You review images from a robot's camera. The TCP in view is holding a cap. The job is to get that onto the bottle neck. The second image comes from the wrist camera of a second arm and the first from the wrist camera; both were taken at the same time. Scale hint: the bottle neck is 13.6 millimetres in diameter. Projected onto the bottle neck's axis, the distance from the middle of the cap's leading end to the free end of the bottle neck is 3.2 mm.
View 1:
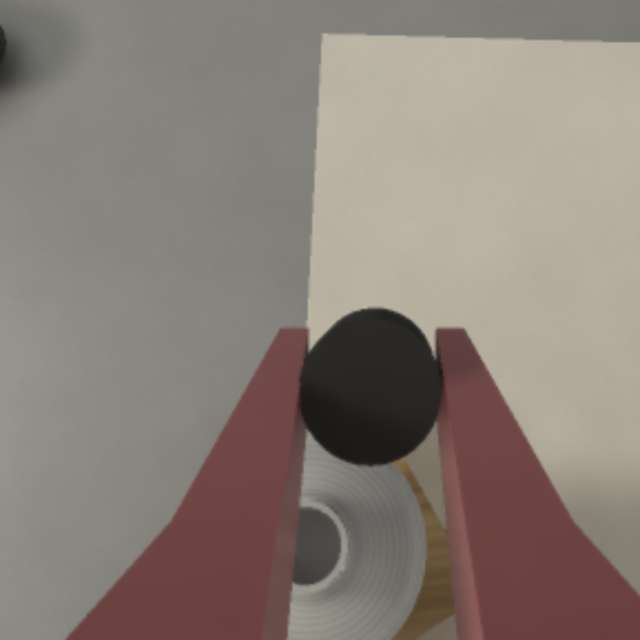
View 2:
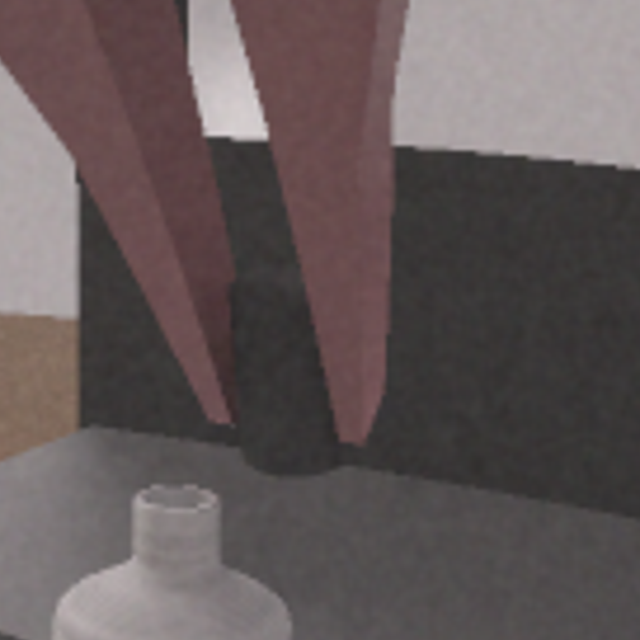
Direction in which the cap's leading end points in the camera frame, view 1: [0.02, 0.15, 0.99]
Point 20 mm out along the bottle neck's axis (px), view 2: (180, 373)
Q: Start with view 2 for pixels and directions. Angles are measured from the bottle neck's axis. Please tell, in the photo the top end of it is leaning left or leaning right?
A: left
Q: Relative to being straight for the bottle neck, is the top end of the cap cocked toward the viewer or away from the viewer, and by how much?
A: Toward the viewer, 12.3°
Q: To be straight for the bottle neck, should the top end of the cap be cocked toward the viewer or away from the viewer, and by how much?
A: Away from the viewer, 12.3°
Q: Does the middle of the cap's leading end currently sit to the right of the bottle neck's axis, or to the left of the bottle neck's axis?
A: Right
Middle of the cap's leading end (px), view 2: (297, 452)
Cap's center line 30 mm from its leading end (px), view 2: (287, 287)
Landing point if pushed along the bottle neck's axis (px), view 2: (296, 470)
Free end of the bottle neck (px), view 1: (304, 545)
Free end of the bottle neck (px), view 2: (177, 497)
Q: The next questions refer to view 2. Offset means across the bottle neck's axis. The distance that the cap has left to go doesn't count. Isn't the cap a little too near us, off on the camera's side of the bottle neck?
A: No
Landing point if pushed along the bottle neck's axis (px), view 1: (374, 372)
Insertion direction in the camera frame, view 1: [0.00, 0.38, 0.92]
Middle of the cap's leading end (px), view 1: (374, 369)
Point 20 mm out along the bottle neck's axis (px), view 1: (297, 543)
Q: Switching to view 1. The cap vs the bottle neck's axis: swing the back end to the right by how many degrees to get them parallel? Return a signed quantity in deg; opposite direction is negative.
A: 1.3
